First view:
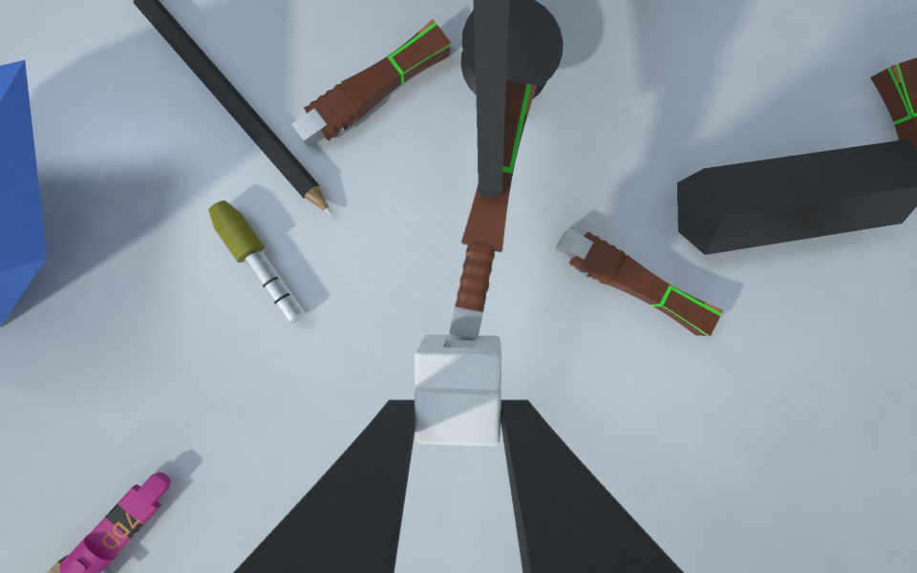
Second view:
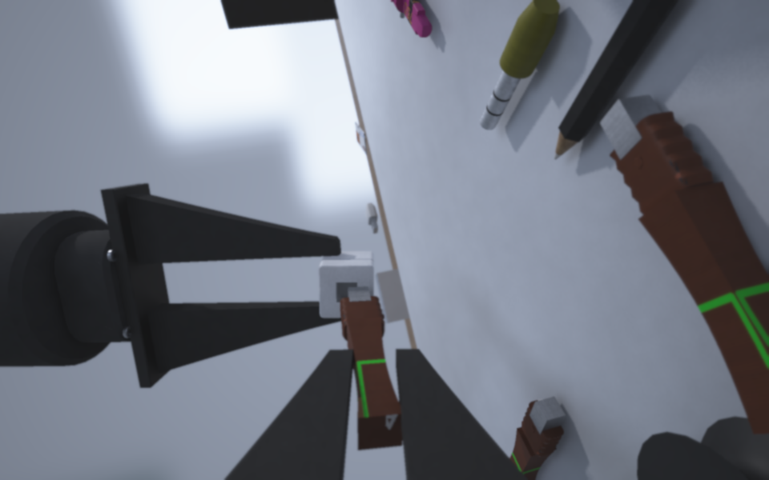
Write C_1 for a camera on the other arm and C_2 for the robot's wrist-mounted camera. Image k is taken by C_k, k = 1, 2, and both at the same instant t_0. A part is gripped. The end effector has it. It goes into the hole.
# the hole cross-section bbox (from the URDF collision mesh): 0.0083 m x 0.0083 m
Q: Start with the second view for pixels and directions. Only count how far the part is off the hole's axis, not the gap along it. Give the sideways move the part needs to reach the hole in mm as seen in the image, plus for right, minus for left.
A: -5 mm

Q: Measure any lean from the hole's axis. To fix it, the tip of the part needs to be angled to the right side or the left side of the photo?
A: It needs to be angled to the right side.

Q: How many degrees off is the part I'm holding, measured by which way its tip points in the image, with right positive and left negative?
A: -8°

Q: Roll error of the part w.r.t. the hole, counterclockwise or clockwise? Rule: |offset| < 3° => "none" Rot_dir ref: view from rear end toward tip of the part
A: none

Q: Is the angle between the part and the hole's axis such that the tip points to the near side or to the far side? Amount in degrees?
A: near side, 10°
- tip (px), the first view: (463, 335)
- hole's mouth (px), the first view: (460, 343)
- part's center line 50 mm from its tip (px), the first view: (500, 154)
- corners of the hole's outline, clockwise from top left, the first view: (445, 339), (476, 340), (475, 348), (443, 347)
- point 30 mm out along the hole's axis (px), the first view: (461, 230)
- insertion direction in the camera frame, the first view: [-0.01, 0.99, 0.13]
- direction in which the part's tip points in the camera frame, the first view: [-0.20, 0.98, 0.03]
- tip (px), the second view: (358, 295)
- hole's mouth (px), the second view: (346, 292)
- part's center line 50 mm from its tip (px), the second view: (372, 383)
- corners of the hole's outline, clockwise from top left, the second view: (335, 282), (357, 282), (357, 302), (336, 302)
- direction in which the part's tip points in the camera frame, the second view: [-0.14, -0.40, 0.91]
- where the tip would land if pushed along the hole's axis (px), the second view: (358, 294)
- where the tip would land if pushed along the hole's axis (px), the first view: (463, 339)

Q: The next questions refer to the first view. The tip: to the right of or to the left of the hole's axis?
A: right

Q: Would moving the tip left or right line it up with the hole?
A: left
